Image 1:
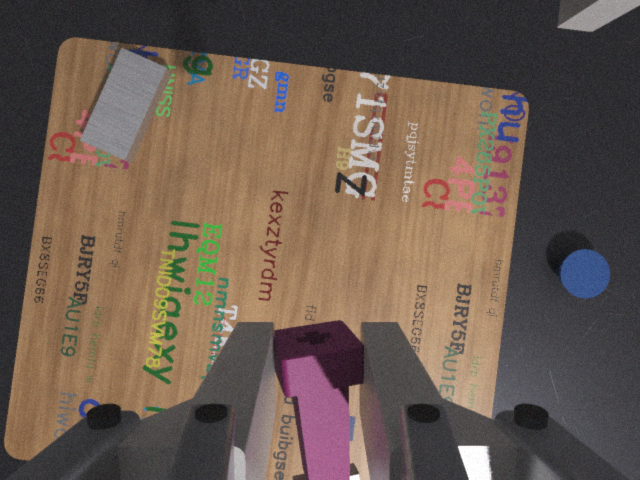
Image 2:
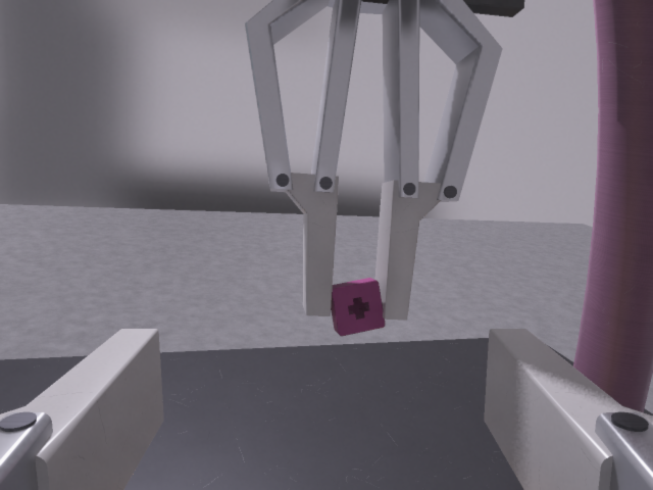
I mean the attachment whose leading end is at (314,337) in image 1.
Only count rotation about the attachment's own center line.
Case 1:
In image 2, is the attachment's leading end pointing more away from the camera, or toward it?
toward

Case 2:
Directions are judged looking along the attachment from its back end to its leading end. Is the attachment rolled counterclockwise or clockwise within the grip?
clockwise

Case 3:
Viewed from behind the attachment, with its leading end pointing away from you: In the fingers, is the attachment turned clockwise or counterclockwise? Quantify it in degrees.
13° clockwise

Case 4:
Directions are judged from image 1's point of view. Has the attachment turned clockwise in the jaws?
no
